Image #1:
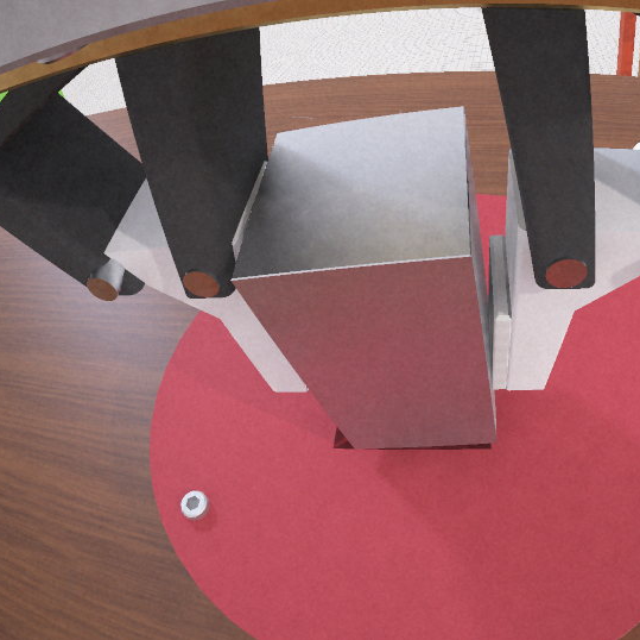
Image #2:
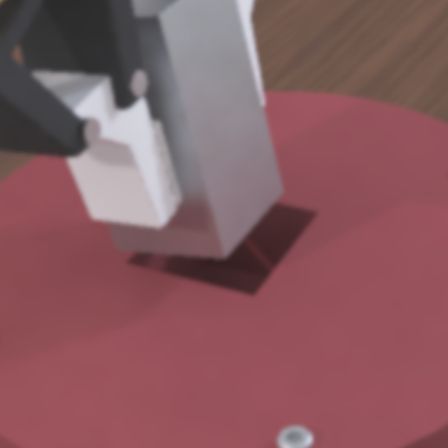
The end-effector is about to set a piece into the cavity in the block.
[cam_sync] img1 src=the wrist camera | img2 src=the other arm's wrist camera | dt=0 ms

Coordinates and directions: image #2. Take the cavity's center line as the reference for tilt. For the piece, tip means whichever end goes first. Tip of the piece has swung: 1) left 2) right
2

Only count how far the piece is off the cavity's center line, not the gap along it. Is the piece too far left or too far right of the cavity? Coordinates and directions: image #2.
left

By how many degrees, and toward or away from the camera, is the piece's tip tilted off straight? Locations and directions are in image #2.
8.3 degrees, toward the camera.

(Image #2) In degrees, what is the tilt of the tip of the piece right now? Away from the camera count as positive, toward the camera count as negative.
-8.3°

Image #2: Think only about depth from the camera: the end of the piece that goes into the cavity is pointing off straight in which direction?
Toward the camera
